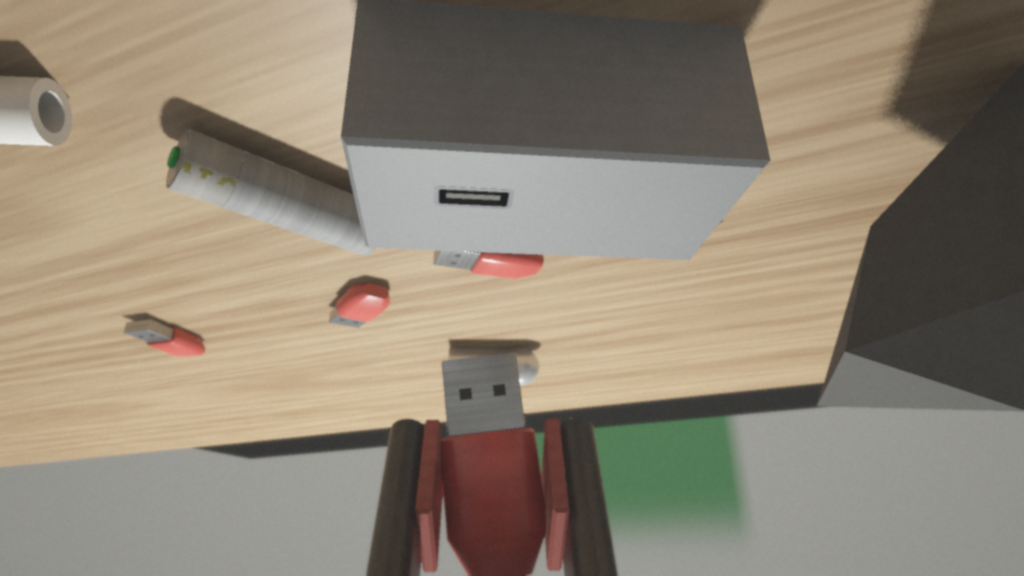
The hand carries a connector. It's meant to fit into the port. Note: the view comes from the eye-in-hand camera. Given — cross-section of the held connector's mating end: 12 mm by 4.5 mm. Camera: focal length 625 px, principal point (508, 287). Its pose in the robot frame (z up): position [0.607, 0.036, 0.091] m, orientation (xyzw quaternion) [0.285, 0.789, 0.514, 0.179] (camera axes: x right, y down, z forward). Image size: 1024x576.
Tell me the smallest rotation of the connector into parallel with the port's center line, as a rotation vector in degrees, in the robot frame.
[8, 1, 0]
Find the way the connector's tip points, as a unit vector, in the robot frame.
[0.02, -0.14, -0.99]
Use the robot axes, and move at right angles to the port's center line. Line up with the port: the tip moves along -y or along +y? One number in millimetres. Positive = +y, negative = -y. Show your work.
Move right ≈ -1.3 mm, along [-0.74, 0.67, 0.00]
Move farther from the camera ≈ -2.1 mm, along [0.67, 0.74, 0.00]
y: -1.3 × 0.67 + -2.1 × 0.74 = -2.4 mm
Answer: -2.4
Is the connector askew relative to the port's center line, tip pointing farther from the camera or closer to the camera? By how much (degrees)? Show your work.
If it were straight, the connector would be seen about 72° from end-on
It's seen about 78° from end-on
Its back end leans 78 - 72 = 6° farther from the camera, so its tip points closer to the camera
Answer: 6° closer
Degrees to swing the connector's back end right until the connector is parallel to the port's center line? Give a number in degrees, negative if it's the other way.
-7
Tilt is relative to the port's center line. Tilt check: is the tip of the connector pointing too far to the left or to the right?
left
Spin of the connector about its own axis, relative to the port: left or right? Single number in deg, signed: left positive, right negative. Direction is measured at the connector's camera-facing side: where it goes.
5
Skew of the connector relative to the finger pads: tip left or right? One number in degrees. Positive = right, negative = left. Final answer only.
-6
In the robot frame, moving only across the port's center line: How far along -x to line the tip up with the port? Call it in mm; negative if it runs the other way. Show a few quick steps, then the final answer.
Move right ≈ -1.3 mm, along [-0.74, 0.67, 0.00]
Move farther from the camera ≈ -2.1 mm, along [0.67, 0.74, 0.00]
x: -1.3 × -0.74 + -2.1 × 0.67 = -0.4 mm
Answer: 0.4
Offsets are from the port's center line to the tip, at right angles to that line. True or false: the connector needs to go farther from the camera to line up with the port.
False
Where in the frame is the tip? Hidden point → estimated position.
(478, 359)
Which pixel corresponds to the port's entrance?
(473, 197)
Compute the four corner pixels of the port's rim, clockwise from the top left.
(438, 188), (509, 192), (507, 206), (438, 203)
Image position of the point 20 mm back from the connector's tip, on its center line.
(492, 488)
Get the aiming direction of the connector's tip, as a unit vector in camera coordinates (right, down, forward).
[-0.12, -0.94, 0.32]
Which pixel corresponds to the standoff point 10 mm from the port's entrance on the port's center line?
(472, 247)
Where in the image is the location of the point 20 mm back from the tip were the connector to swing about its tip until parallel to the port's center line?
(477, 488)
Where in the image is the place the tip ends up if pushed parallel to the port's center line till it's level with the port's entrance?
(480, 204)
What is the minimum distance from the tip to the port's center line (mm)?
2.5
